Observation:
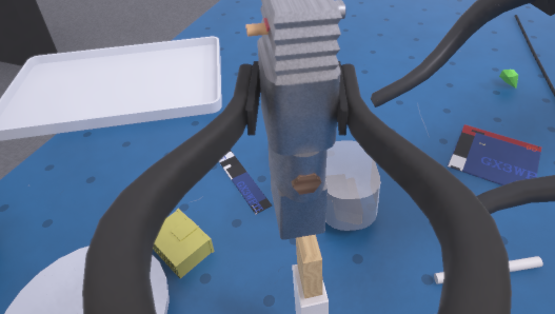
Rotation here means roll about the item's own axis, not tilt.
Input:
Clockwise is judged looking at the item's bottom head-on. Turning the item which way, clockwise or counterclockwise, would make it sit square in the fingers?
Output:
counterclockwise
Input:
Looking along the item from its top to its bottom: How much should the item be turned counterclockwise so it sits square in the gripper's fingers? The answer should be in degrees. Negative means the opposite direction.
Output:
-11.2
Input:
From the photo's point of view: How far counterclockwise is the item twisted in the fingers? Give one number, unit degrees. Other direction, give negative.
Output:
+11.2
